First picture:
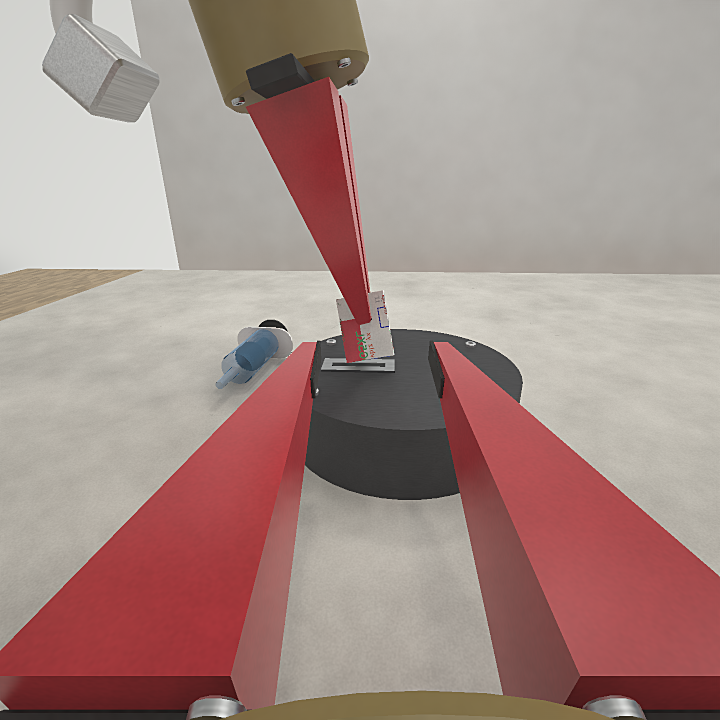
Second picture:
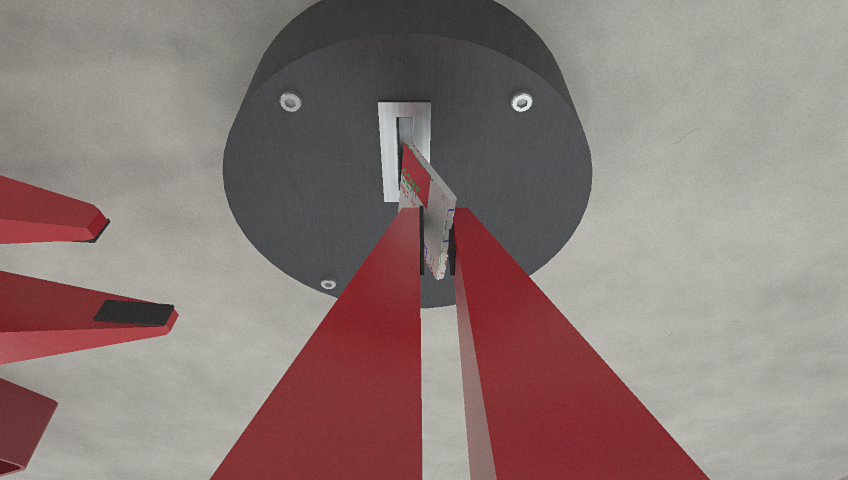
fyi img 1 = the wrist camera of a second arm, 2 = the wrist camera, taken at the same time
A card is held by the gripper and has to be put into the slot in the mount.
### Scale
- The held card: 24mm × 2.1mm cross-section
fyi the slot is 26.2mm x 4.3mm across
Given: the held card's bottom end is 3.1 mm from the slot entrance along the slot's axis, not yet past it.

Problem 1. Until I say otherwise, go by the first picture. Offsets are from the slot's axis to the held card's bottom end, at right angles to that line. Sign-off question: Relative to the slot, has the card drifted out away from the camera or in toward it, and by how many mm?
In toward the camera, 0.9 mm
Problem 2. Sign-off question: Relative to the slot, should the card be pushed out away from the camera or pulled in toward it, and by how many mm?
Out away from the camera, 0.9 mm
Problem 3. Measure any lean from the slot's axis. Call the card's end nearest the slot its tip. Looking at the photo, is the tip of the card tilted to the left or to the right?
To the right.
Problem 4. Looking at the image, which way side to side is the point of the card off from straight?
Right
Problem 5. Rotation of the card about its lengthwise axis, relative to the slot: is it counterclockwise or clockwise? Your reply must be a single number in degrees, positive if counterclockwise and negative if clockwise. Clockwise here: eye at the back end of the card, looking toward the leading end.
-8
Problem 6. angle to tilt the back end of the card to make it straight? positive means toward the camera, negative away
+21°
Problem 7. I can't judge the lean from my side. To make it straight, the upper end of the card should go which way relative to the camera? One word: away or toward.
toward
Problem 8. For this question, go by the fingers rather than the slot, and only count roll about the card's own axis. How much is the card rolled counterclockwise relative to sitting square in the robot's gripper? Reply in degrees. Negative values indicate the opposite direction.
-6
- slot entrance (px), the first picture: (358, 364)
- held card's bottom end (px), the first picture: (370, 359)
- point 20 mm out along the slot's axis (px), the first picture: (358, 326)
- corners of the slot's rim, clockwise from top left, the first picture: (333, 362), (385, 363), (384, 366), (331, 365)
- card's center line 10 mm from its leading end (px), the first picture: (367, 339)
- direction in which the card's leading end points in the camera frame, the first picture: [0.17, 0.98, 0.04]
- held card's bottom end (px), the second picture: (404, 179)
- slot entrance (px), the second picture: (405, 156)
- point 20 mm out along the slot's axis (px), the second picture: (404, 204)
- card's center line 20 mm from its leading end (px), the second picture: (428, 215)
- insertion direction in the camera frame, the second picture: [0.00, -0.73, 0.69]
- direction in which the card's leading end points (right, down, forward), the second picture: [-0.34, -0.54, 0.77]
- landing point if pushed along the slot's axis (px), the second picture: (404, 172)
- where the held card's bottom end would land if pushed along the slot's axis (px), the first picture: (370, 364)
